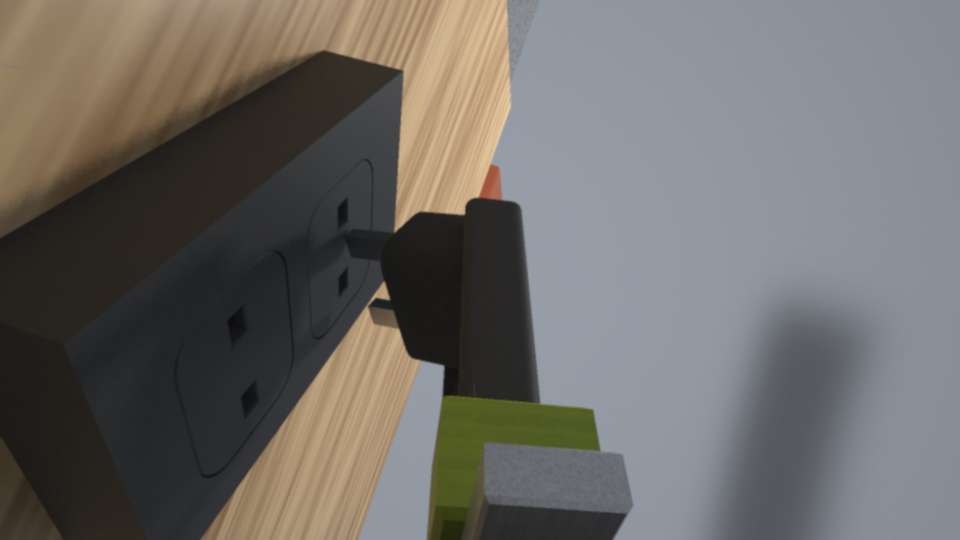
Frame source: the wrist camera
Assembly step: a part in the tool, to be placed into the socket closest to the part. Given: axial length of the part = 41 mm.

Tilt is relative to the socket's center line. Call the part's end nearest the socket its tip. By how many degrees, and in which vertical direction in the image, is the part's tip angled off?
7° down

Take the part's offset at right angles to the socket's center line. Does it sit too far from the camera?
Yes.

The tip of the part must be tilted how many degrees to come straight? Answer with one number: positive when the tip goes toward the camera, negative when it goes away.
+20°

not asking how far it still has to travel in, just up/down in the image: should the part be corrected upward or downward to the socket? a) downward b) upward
b

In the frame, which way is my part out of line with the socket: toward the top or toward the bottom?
bottom
